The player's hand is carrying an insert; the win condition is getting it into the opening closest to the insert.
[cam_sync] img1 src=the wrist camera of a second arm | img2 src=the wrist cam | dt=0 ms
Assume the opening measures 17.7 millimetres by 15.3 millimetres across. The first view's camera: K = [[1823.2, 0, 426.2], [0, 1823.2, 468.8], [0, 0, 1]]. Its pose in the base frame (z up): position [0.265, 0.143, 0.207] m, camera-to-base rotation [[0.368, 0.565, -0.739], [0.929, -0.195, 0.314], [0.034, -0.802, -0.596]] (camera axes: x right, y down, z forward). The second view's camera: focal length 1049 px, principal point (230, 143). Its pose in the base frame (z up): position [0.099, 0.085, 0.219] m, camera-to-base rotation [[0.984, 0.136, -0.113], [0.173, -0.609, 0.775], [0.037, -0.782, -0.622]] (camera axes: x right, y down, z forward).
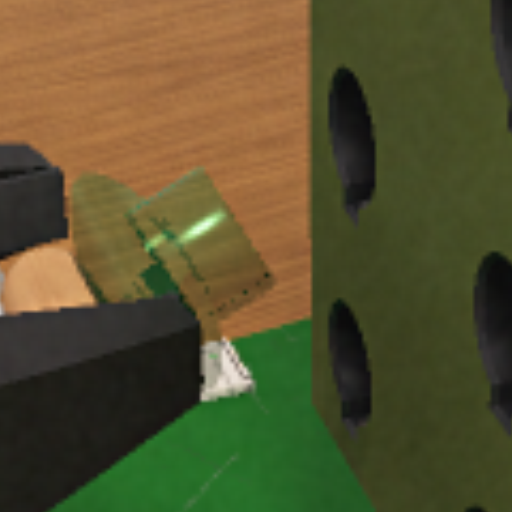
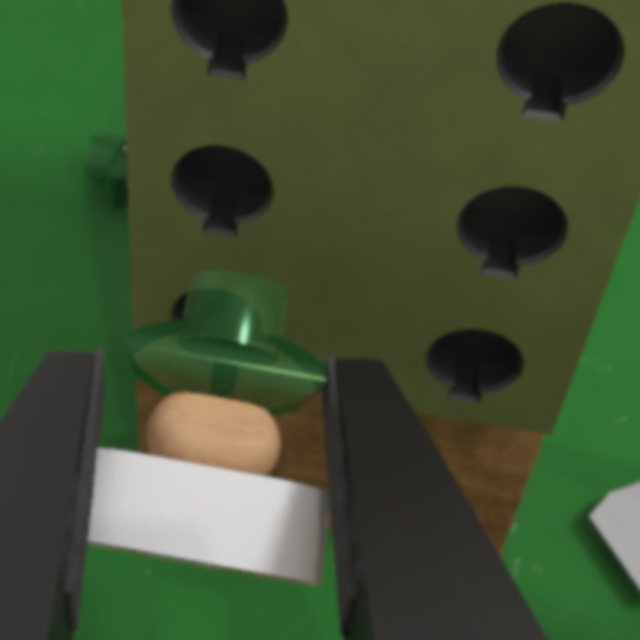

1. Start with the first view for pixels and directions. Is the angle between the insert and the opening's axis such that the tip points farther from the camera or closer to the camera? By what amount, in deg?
closer, 14°
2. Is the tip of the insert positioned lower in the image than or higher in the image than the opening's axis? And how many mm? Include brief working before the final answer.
Tip at (237, 220), opening at (351, 138)
Gap along the axis ≈ 16.1 mm
Pushed straight in, it lands at (367, 200)
Its miss has a component of 63.7 px down in the image
Scale that way ≈ 8.55 px/mm
Offset = 63.7 / 8.55 = 7.5 mm
Answer: lower, 7.5 mm
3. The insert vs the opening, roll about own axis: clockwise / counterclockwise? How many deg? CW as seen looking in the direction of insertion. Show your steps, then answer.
Across its tip, its midline runs from (205, 171) to (267, 266)
Matched to the opening, that would run from (203, 168) to (269, 270)
So it's rolled about 5° clockwise
Answer: clockwise, 5°
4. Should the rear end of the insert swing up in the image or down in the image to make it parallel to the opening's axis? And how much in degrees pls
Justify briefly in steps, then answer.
Tip at (237, 220)
10 mm back along its center line: (164, 267)
If it were straight, that would be at (152, 234)
The difference has a component of 35.2 px down in the image
At about 8.81 px/mm, that's 35.2 / 8.81 = 4.0 mm
Its rear end leans asin(4.0 / 10) = 24° that way, so its tip points up in the image
Answer: up, 24°
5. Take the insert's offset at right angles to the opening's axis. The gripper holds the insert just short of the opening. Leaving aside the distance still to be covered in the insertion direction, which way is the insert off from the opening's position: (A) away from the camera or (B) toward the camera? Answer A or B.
B
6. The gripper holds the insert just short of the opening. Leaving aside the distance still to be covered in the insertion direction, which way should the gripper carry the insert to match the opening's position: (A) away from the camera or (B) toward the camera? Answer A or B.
A
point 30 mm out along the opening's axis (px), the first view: (103, 174)
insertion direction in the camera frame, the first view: [0.93, -0.19, 0.31]
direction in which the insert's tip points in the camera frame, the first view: [0.84, -0.54, 0.01]
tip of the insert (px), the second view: (239, 286)
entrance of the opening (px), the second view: (221, 186)
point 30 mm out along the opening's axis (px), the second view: (183, 325)
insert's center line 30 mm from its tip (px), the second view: (204, 490)
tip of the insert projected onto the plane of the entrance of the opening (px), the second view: (256, 215)
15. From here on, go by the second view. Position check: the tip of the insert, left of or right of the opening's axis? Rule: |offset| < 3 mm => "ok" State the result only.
right
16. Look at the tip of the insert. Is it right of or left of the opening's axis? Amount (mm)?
right, 6.5 mm
